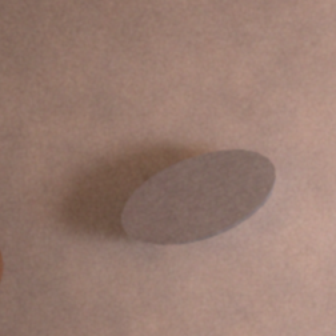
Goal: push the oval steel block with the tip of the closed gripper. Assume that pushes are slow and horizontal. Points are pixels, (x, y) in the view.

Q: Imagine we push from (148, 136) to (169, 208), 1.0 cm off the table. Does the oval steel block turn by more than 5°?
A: Yes
